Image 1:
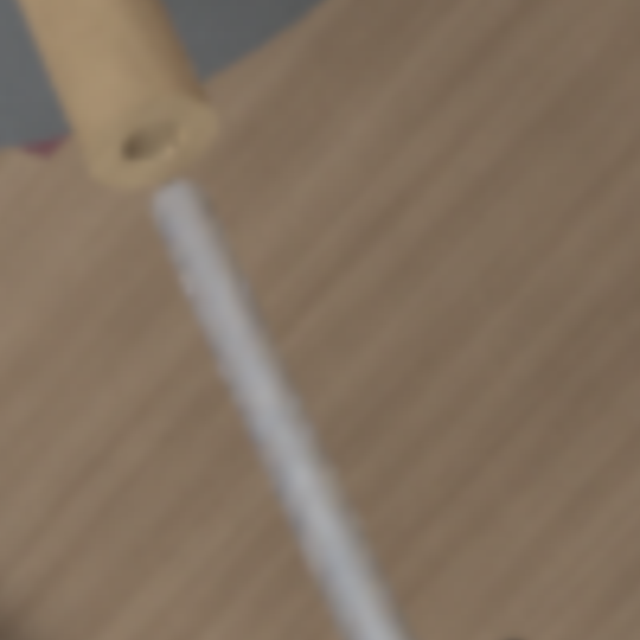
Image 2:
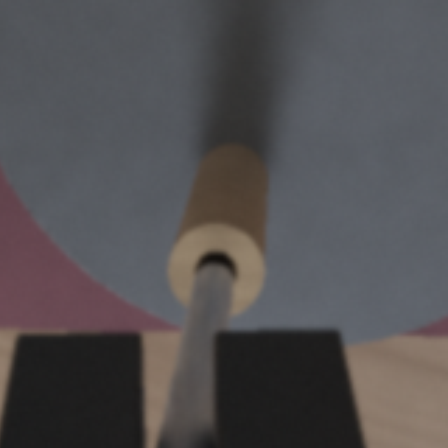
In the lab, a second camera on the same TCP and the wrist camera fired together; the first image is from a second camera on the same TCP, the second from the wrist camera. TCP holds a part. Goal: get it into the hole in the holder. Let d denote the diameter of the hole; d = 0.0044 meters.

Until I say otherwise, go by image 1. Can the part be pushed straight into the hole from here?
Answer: Yes. It's lined up and straight, so guide it straight in.
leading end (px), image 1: [175, 195]
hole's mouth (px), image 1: [152, 142]
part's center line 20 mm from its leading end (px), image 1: [280, 427]
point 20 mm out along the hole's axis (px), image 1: [253, 366]
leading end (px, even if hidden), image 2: [214, 283]
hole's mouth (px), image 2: [216, 271]
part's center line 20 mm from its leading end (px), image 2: [204, 337]
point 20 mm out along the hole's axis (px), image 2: [207, 321]
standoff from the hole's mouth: 5 mm
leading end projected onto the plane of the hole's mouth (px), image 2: [216, 271]
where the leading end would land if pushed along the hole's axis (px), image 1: [151, 142]
